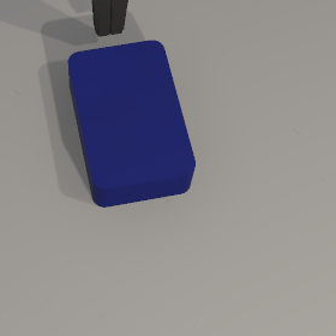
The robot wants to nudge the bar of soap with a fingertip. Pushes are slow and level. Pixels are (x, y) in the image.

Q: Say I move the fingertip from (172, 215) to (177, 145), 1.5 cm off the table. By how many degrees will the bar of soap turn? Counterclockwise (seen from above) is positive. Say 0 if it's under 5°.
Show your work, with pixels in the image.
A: In the image, it goes mostly up.
The center of mass is at (128, 121).
The push's line passes right of the center of mass.
Pushing up, right of the center of mass, turns it counterclockwise.
Answer: 15
